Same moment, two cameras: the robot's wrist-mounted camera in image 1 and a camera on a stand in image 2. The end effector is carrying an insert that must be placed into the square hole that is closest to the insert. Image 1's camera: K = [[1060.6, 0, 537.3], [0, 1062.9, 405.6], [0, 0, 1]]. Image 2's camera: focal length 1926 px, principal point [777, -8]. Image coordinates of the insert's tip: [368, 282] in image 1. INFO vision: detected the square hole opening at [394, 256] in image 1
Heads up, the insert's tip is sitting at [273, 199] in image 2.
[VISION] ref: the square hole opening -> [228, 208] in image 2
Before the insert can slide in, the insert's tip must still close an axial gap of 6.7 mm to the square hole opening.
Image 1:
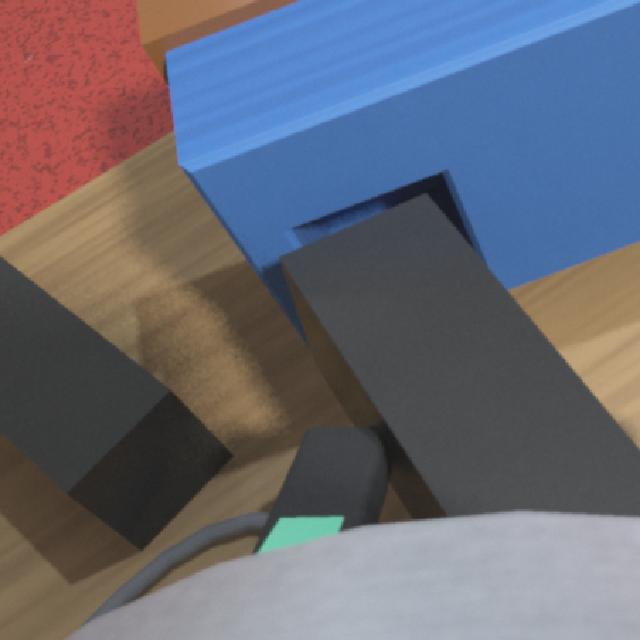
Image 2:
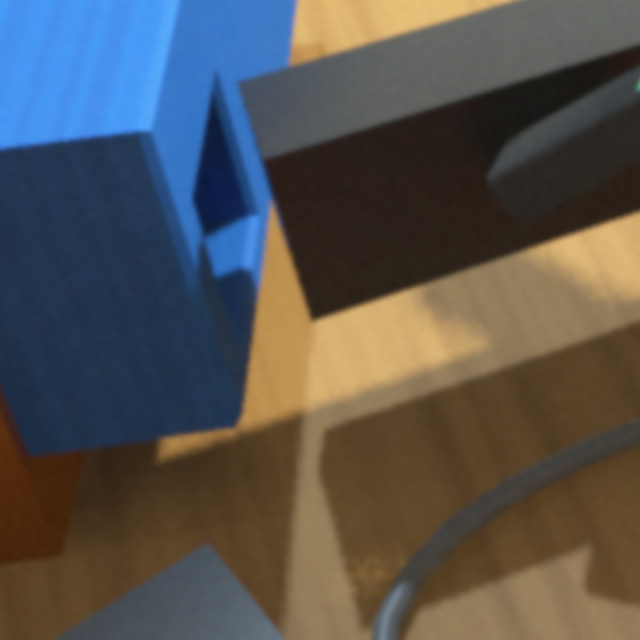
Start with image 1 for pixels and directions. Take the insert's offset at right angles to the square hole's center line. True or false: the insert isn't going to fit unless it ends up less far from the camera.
False
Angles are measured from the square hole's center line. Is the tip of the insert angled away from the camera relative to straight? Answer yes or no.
yes
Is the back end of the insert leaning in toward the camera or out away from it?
toward
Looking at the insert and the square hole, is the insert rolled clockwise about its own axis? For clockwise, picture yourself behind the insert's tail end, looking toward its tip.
yes
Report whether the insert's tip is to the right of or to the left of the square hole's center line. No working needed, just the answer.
left
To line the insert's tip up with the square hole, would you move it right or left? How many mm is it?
right, 4.6 mm
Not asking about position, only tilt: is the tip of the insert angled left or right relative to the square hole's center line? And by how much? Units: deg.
left, 16°
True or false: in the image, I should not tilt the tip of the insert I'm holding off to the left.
True
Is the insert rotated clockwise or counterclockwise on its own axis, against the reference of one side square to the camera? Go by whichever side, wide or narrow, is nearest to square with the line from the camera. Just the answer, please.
clockwise
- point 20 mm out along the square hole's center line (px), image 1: [421, 356]
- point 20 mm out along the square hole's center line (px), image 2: [389, 187]
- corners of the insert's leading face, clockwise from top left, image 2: [236, 81], [262, 159], [311, 322], [282, 235]
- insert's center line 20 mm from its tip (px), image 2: [432, 149]
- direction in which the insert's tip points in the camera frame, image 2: [-0.92, 0.28, -0.28]
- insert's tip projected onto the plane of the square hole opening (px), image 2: [217, 206]
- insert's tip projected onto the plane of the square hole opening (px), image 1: [360, 249]
